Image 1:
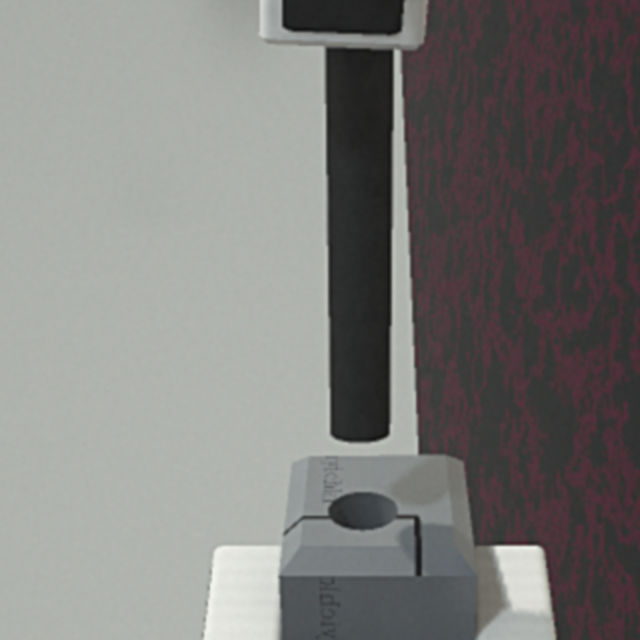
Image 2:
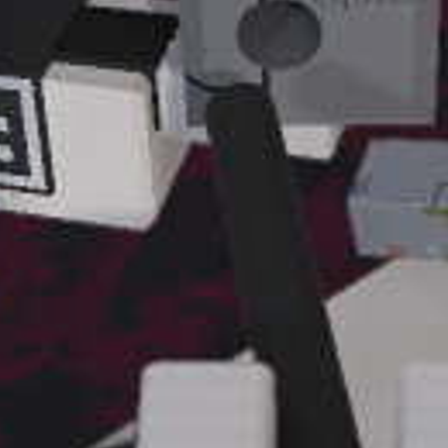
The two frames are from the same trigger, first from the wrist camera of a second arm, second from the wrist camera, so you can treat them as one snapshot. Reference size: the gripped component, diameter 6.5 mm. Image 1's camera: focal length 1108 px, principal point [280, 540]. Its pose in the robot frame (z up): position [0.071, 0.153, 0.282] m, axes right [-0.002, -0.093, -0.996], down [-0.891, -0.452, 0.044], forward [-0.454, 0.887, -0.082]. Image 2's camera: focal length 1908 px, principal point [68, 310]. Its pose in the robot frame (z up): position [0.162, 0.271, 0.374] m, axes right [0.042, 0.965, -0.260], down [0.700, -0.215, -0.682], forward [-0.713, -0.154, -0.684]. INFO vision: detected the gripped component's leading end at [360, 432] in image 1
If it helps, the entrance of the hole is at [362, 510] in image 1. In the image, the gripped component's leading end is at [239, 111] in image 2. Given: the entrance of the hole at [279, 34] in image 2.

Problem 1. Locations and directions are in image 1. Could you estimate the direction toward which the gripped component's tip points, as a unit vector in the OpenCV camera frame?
[0.03, 0.91, 0.42]
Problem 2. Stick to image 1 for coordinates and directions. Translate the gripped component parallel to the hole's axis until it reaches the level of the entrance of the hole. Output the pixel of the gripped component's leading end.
[361, 526]
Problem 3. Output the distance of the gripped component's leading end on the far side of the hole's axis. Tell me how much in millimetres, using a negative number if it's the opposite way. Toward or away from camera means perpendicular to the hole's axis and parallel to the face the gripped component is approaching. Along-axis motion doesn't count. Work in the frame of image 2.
+0.1
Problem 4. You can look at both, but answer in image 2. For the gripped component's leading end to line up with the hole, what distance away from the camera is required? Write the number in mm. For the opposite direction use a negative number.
-0.1
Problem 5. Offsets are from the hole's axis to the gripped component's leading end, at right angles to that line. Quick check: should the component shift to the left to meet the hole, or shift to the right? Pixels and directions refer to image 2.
It should shift to the right.
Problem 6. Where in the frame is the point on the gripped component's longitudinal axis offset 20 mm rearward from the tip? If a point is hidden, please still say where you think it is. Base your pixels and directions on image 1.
[359, 244]
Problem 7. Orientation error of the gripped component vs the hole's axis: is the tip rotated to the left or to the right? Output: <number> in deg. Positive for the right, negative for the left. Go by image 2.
-10
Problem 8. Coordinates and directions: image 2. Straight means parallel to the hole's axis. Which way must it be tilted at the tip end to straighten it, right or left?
right
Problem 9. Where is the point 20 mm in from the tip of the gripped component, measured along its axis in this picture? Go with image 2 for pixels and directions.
[272, 255]
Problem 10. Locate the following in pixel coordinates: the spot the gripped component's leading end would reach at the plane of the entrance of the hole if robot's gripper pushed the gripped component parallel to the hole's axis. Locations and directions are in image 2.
[244, 34]
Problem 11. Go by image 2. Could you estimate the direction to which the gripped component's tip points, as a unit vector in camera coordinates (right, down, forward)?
[-0.07, -0.67, 0.74]
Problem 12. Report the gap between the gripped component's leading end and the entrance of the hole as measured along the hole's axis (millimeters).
12.3 mm
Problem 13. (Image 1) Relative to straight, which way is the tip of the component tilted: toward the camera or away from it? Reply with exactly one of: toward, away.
toward
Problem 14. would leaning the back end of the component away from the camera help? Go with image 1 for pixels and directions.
no
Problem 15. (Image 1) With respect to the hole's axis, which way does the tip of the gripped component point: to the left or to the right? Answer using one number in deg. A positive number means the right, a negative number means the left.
-1
